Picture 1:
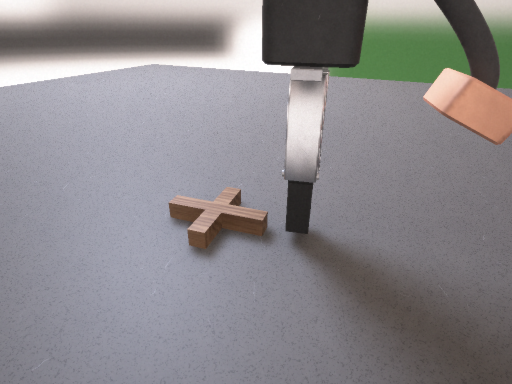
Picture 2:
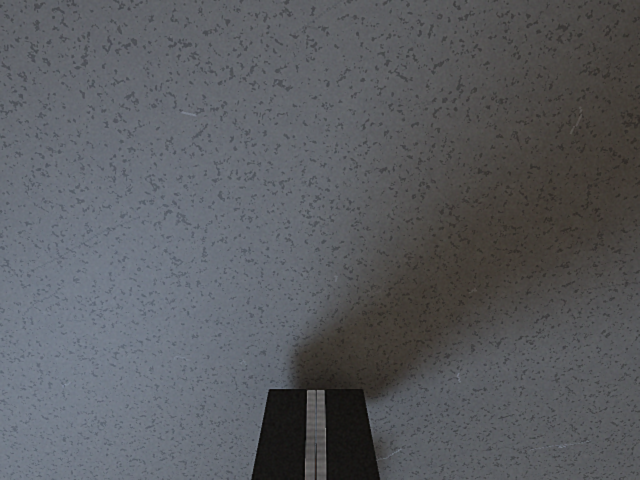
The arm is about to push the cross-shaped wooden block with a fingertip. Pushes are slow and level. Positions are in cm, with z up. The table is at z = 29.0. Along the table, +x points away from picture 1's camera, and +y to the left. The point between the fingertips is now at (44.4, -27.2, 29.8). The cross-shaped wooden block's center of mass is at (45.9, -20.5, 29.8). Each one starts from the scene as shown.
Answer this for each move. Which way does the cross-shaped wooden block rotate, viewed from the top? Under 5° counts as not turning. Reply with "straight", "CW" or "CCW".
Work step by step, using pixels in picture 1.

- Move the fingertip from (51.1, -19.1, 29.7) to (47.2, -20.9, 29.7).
Center of mass: (217, 214)
Path: (209, 187) to (224, 207)
Looking along the push, its line passes 1.0 cm left of the center of mass.
Pushing on the left turns it clockwise.
Answer: CW

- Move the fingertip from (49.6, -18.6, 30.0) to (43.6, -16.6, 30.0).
Center of mass: (217, 214)
Path: (201, 192) to (164, 227)
Looking along the push, its line passes 3.0 cm right of the center of mass.
Pushing on the right turns it counterclockwise.
Answer: CCW

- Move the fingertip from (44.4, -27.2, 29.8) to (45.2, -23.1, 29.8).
Center of mass: (217, 214)
Path: (297, 224) to (248, 218)
Looking along the push, its line passes 0.1 cm left of the center of mass.
That leaves almost no lever to turn it.
Answer: straight
